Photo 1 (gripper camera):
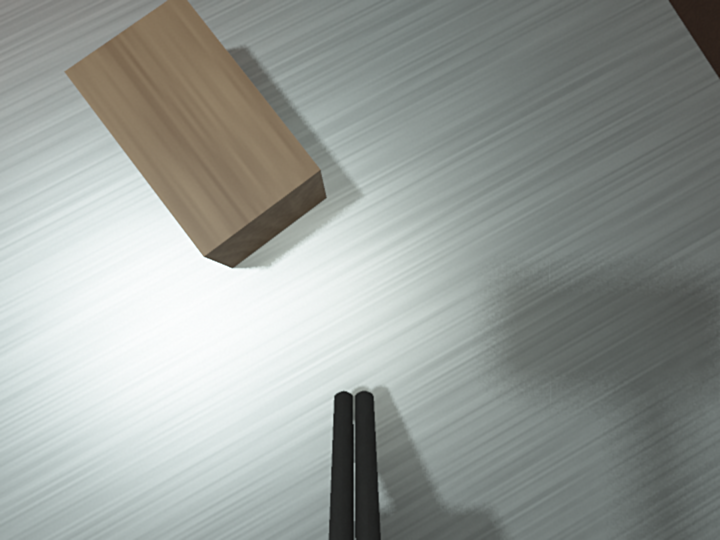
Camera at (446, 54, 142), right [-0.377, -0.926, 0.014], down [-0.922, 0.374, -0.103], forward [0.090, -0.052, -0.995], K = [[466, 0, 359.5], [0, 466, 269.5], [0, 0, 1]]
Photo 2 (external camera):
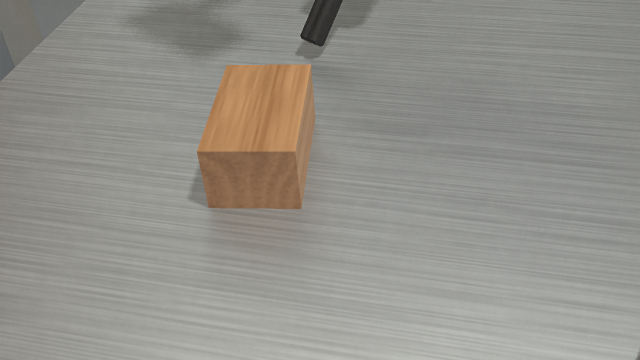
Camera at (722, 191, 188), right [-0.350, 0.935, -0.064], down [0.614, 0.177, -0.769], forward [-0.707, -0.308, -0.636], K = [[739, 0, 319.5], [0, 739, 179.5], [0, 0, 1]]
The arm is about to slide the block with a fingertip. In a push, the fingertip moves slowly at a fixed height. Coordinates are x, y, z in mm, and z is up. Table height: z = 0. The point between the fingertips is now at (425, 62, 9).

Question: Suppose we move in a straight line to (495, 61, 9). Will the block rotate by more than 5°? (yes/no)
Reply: yes

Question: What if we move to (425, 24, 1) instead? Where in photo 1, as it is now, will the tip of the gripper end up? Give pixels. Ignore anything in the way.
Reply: (473, 344)

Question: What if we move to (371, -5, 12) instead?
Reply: (660, 495)
